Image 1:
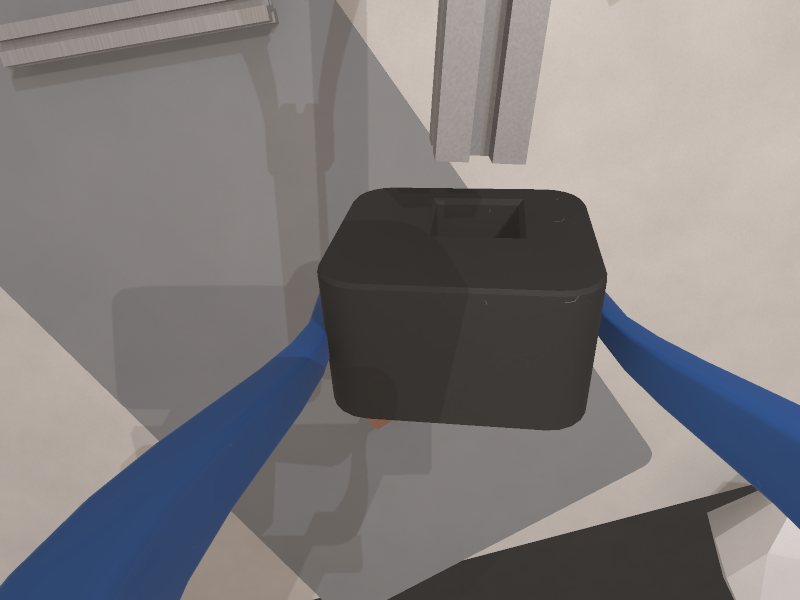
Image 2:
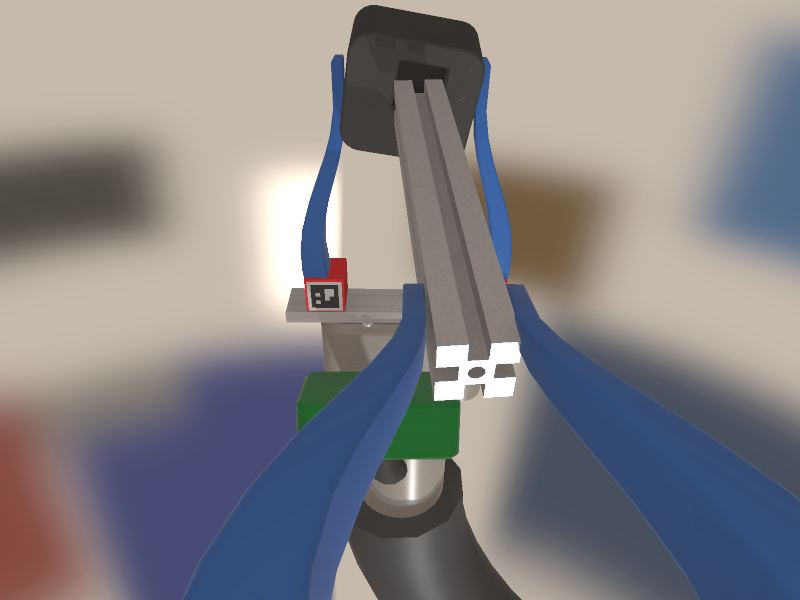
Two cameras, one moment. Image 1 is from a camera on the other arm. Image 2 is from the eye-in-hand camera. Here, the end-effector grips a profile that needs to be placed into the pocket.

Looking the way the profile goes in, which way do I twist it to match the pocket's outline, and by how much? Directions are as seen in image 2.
Clockwise, 10°

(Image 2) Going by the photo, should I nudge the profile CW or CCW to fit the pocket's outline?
Nudge it 10° CW.

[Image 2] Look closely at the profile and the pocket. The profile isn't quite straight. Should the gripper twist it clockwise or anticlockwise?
clockwise

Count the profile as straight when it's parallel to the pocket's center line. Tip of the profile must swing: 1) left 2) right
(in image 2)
2

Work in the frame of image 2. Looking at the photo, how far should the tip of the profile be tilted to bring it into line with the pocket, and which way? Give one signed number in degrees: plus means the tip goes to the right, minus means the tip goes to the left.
5°

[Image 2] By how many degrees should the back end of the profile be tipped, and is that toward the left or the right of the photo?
5°, toward the left.

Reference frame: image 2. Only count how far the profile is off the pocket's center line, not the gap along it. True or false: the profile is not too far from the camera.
True
